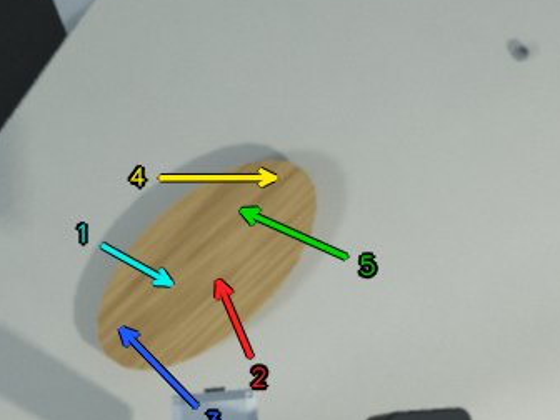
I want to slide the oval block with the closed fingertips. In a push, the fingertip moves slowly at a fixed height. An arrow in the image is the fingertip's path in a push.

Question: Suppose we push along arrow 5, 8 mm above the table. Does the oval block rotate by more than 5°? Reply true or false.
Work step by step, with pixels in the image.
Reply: The push goes from (345, 256) to (242, 210).
In the image, it goes mostly left.
The center of mass is at (209, 263).
The push's line passes above the center of mass.
Pushing left, above the center of mass, turns it counterclockwise.
Answer: true
